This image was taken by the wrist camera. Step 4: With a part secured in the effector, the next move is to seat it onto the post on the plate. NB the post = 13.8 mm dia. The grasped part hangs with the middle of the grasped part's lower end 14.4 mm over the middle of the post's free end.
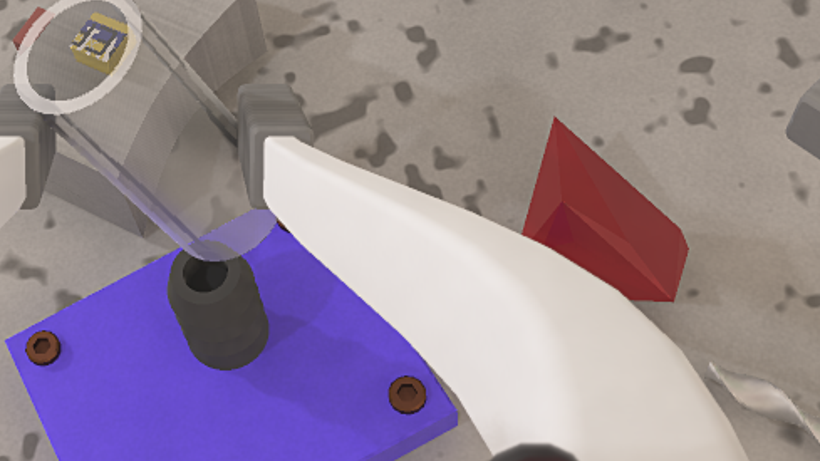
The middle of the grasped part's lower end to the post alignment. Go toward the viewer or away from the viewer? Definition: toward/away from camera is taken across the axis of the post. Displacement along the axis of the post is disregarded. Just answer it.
toward

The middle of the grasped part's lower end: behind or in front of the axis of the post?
behind

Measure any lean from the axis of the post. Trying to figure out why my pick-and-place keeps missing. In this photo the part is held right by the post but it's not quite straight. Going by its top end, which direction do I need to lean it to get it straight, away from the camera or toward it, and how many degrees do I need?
Toward the camera, 5°

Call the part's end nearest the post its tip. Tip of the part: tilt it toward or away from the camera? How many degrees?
Away, 5°

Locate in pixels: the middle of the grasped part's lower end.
[228, 204]

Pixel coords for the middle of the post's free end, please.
[205, 271]

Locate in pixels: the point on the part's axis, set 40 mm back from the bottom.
[85, 58]

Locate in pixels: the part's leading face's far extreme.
[212, 157]

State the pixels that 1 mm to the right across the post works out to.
6.6

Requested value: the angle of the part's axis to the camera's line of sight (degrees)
38°

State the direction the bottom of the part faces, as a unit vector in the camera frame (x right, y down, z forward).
[0.47, 0.48, 0.74]

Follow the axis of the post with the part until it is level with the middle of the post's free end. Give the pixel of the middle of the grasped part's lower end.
[242, 250]
